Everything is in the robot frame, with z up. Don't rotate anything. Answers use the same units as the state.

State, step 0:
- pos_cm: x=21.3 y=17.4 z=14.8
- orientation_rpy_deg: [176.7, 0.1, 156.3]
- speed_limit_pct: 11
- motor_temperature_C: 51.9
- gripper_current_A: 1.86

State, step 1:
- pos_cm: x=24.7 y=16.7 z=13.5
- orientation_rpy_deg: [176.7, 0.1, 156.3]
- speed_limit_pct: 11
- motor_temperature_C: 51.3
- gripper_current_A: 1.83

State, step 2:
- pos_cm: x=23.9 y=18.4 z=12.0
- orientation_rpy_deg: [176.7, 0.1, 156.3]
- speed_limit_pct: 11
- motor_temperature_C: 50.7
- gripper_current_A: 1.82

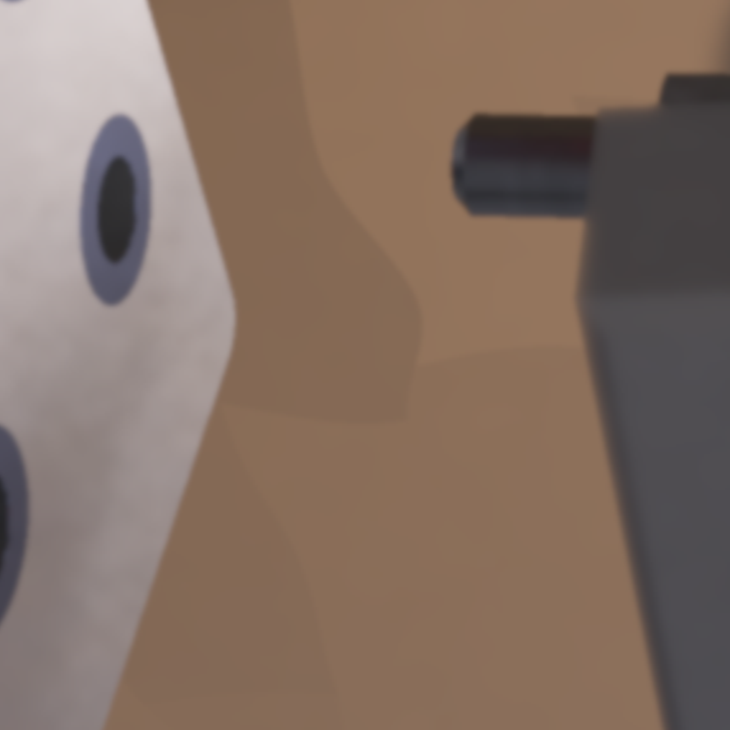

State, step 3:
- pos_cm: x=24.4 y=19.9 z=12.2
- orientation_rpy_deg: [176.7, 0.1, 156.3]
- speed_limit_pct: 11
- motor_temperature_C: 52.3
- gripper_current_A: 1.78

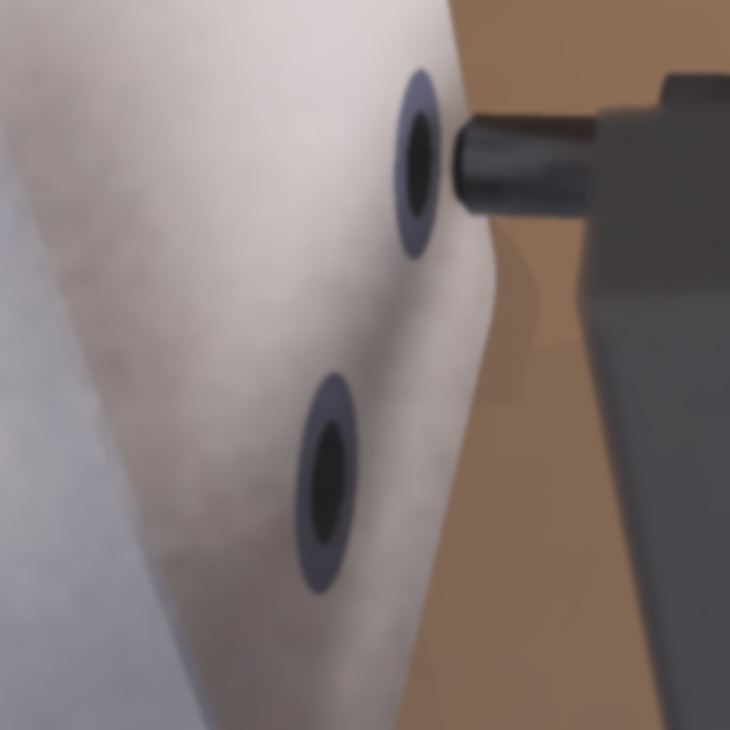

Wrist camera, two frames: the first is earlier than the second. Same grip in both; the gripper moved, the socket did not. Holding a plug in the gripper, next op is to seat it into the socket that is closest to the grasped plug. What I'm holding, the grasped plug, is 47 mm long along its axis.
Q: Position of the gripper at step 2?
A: x=23.9 y=18.4 z=12.0

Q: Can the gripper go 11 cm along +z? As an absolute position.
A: x=24.4 y=19.9 z=23.2
